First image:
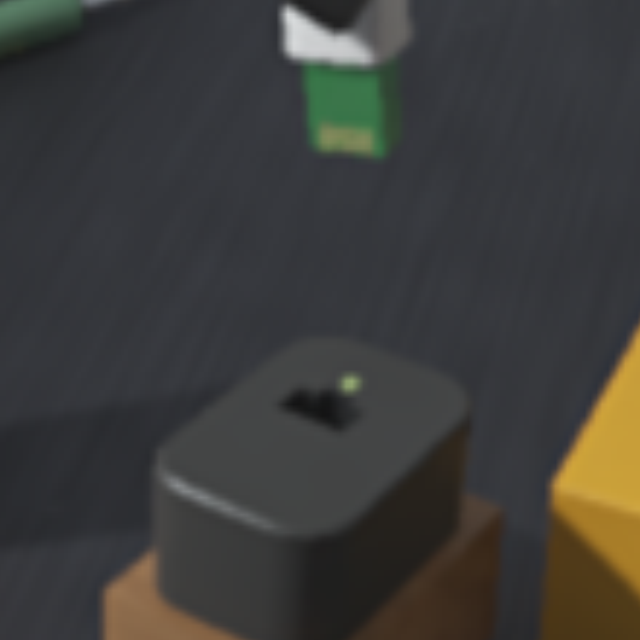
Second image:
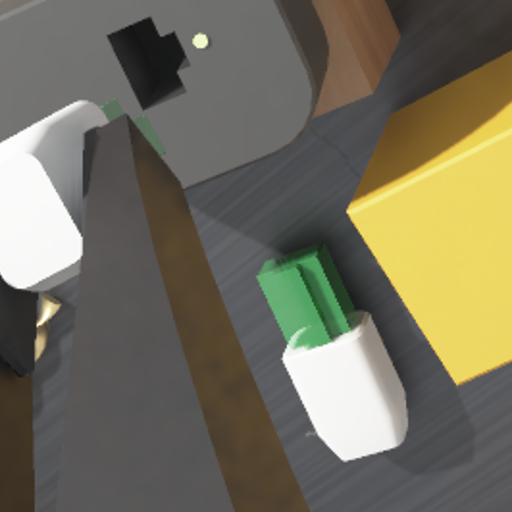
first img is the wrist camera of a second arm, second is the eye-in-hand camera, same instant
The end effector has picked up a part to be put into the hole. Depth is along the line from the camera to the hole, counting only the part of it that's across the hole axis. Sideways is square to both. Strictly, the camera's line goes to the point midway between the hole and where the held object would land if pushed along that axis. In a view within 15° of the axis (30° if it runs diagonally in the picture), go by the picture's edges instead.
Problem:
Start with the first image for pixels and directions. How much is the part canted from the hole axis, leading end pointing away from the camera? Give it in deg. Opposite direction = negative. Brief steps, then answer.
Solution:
If it were straight, the part would be seen about 63° from end-on
It's seen about 67° from end-on
Its rear end leans 67 - 63 = 4° further from the camera, so its leading end points nearer to the camera
Answer: -4

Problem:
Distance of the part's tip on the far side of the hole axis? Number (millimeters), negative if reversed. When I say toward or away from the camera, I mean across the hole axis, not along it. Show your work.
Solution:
The first image: leading end at (357, 145), hole at (321, 409)
The second image: leading end at (117, 154), hole at (146, 64)
Let g be the gap along the axis, d the offset away from the first image's camera, and s the offset to the right in the first image
s ≈ 2.6 mm
In the first image it looks 38.7 mm out along the axis: 0.83 g + 0.56 d = 38.7
In the second image it looks 10.8 mm out along the axis: 0.31 g - 0.95 d + 0.05 s = 10.8
Solving: g = 44.4 mm, d = 3.3 mm
Answer: 3.3

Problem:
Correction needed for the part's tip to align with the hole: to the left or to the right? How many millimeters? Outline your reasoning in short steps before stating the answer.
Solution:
Leading end at (357, 145), hole at (321, 409)
Gap along the axis ≈ 44.4 mm
Pushed straight in, it lands at (338, 398)
Its miss has a component of 16.8 px to the right
Scale that way ≈ 6.45 px/mm
Offset = 16.8 / 6.45 = 2.6 mm
Answer: Left, 2.6 mm

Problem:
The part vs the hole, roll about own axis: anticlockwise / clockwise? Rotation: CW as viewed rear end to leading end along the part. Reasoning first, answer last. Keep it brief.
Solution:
Across its leading end, its midline runs from (321, 140) to (393, 149)
Matched to the hole, that would run from (323, 139) to (391, 151)
So it's rolled about 6° anticlockwise
Answer: Anticlockwise

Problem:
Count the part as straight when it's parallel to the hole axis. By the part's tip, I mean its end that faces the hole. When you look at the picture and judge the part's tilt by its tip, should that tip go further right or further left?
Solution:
The tip should go further left.
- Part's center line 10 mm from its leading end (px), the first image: (352, 81)
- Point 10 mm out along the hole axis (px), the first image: (324, 355)
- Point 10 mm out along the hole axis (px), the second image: (134, 83)
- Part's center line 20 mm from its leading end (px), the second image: (70, 187)
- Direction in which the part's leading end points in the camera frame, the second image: [0.26, -0.20, 0.94]
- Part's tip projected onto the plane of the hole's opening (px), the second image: (175, 55)
